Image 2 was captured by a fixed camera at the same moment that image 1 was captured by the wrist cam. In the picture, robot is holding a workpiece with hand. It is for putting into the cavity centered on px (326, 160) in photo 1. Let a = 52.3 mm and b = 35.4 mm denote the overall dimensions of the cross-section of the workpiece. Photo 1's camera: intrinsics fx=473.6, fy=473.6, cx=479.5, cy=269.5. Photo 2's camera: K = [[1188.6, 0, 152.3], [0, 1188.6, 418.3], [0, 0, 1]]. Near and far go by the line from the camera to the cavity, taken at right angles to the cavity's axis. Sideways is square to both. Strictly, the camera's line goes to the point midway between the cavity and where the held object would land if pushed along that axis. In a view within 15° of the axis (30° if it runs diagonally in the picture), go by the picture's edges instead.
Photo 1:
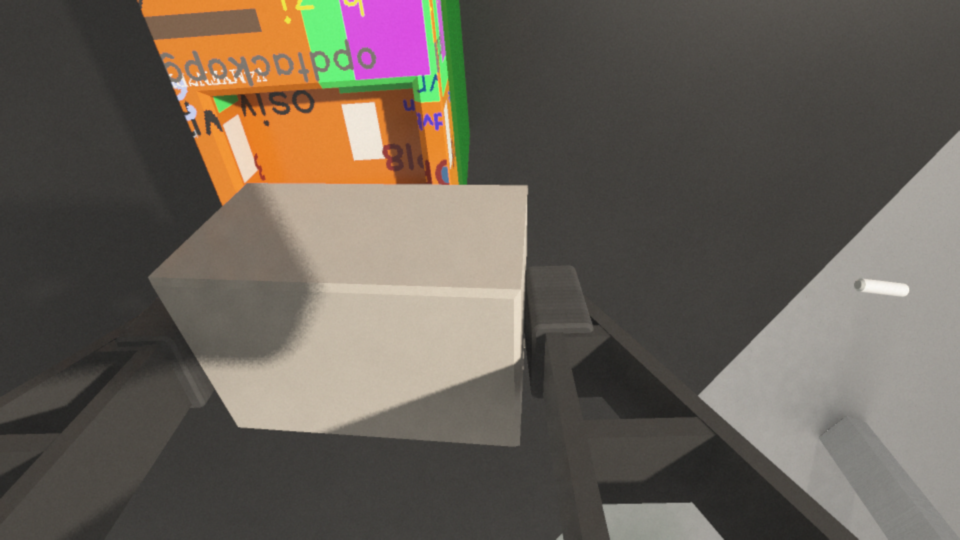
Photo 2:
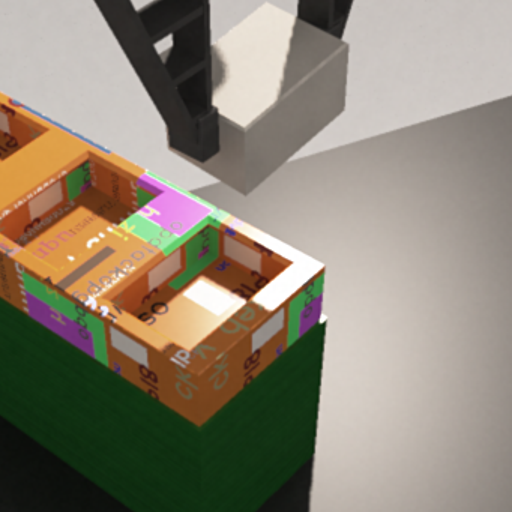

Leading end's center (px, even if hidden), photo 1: (398, 259)
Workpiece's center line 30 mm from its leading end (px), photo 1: (351, 374)
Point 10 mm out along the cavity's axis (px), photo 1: (316, 173)
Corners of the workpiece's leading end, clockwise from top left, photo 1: (255, 185), (522, 187), (521, 323), (303, 314)
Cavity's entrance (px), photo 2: (199, 279)
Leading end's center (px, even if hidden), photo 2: (256, 131)
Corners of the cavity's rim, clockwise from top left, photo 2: (108, 297), (208, 219), (288, 262), (188, 346)
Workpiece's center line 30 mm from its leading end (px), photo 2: (255, 62)
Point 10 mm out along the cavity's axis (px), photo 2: (198, 259)
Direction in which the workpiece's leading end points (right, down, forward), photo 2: [0.08, 0.55, 0.83]
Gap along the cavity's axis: 51 mm
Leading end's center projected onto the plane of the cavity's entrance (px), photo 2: (254, 243)
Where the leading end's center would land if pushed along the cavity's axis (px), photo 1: (423, 164)

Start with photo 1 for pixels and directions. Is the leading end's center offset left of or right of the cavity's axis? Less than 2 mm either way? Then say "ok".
Right

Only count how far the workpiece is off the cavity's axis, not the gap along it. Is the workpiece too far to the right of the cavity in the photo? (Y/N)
Y

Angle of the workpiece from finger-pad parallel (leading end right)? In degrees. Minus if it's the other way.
+6

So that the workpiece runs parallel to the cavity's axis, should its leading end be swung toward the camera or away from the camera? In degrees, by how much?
Away, 6°

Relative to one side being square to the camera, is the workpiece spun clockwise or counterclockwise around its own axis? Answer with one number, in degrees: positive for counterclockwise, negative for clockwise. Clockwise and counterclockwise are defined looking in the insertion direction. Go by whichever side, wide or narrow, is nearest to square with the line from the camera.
+26

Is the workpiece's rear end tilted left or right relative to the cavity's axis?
Left

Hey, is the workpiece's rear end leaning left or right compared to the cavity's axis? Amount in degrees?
Left, 3°

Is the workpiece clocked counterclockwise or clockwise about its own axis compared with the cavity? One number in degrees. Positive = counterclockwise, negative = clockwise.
-1

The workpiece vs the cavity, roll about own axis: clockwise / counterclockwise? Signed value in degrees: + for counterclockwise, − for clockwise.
-1

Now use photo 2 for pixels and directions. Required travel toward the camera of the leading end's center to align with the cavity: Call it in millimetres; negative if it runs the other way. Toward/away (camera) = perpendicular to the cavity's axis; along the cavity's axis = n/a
+20

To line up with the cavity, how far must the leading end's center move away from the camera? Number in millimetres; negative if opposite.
-20
